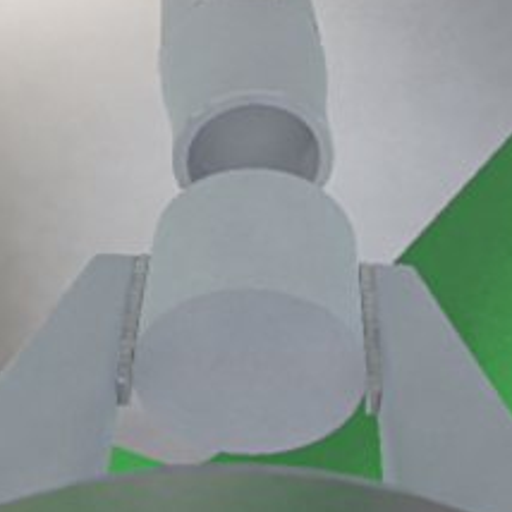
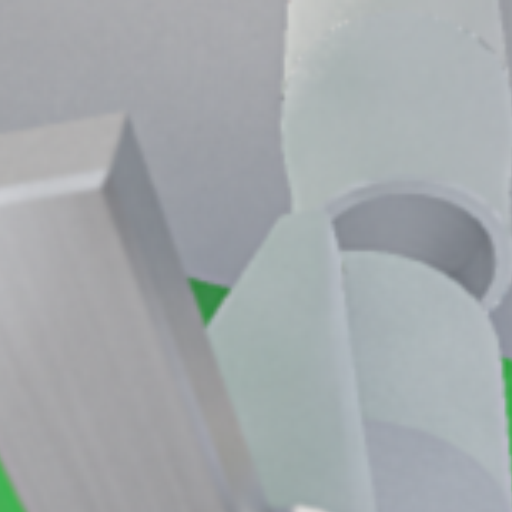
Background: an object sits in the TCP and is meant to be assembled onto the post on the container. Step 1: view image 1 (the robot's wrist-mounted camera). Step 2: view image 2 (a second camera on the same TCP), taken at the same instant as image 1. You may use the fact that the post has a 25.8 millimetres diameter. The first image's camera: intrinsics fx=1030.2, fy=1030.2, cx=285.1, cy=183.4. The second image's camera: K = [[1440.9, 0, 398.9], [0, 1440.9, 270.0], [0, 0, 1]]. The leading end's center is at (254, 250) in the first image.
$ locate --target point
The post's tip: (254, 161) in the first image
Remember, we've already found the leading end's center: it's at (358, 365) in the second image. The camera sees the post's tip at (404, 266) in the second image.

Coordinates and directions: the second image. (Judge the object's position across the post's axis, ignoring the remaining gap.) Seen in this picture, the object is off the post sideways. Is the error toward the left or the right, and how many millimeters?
Toward the left, 5.3 mm
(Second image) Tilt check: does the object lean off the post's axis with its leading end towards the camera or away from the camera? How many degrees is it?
away, 5 deg
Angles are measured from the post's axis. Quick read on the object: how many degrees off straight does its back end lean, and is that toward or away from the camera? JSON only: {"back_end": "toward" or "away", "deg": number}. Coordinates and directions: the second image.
{"back_end": "toward", "deg": 5}
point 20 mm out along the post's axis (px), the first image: (263, 240)
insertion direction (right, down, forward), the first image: [-0.09, -0.58, 0.81]
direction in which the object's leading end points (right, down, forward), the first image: [0.00, -0.59, 0.81]
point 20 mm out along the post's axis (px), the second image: (409, 391)
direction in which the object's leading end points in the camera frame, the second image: [0.00, -0.59, 0.81]
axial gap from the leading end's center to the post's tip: 15.7 mm
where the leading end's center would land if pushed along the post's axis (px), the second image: (357, 268)
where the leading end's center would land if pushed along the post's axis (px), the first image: (248, 188)
